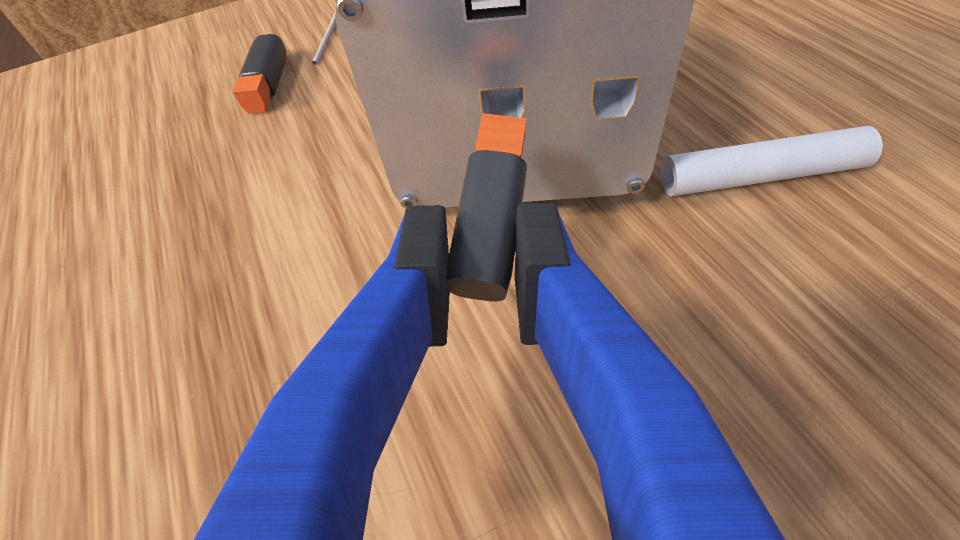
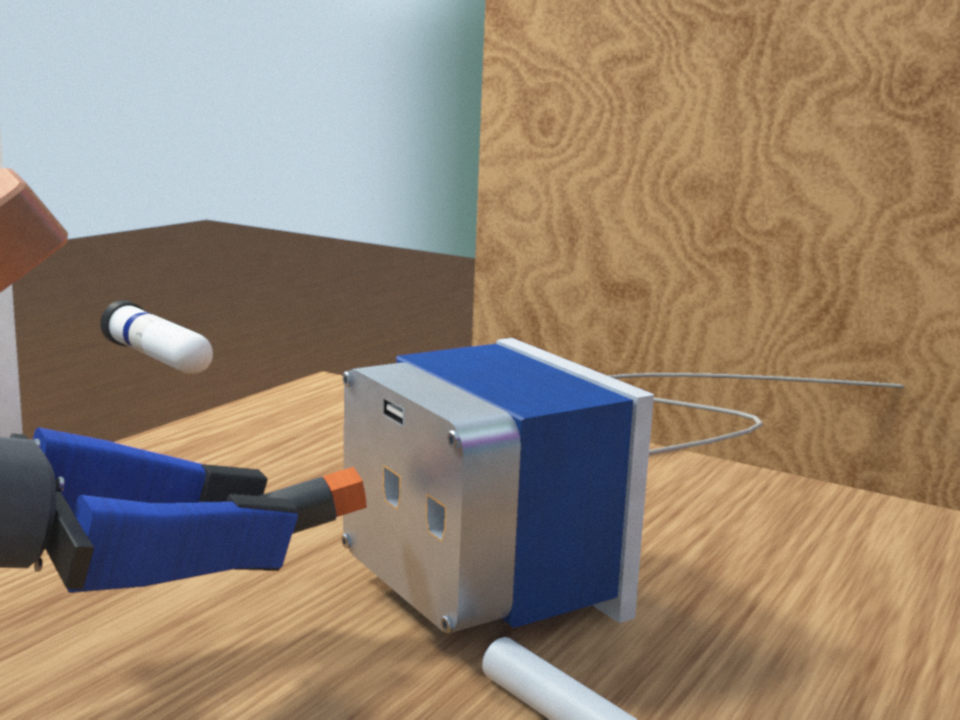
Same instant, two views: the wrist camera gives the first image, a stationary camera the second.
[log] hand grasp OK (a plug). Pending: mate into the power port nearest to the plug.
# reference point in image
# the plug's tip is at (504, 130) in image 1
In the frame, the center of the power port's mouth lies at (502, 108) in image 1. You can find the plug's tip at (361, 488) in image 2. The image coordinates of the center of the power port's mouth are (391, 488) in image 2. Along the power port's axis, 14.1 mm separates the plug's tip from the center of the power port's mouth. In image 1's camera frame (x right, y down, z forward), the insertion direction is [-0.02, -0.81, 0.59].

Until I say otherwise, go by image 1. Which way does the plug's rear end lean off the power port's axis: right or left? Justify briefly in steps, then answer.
Leading end at (504, 130)
50 mm back along its center line: (477, 283)
If it were straight, that would be at (511, 263)
The difference has a component of 36.7 px left
At about 3.94 px/mm, that's 36.7 / 3.94 = 9.3 mm
Its rear end leans asin(9.3 / 50) = 11° that way, so its leading end points right
Final answer: Left
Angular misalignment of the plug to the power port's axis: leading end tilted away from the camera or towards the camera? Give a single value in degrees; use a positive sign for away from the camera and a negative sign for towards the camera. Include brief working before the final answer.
If it were straight, the plug would be seen about 39° from end-on
It's seen about 52° from end-on
Its rear end leans 52 - 39 = 13° away from the camera, so its leading end points towards the camera
Final answer: -13
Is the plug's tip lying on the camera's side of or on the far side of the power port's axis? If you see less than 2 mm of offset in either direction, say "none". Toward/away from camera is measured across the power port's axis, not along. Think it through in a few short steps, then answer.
Image 1: leading end at (504, 130), power port at (502, 108)
Image 2: leading end at (361, 488), power port at (391, 488)
Let g be the gap along the axis, d the offset away from image 1's camera, and s the offset to the right in image 1
s ≈ 0.0 mm
In image 1 it looks 6.4 mm out along the axis: 0.6 g + 0.8 d = 6.4
In image 2 it looks 12.1 mm out along the axis: 0.89 g + 0.19 d - 0.41 s = 12.1
Solving: g = 14.2 mm, d = -2.6 mm
Final answer: Camera's side
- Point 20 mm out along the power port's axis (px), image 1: (505, 149)
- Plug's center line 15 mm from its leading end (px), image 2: (325, 499)
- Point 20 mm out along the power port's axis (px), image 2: (347, 496)
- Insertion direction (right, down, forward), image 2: [0.84, -0.11, 0.54]
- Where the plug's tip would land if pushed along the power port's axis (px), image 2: (391, 482)
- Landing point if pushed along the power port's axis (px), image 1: (502, 101)
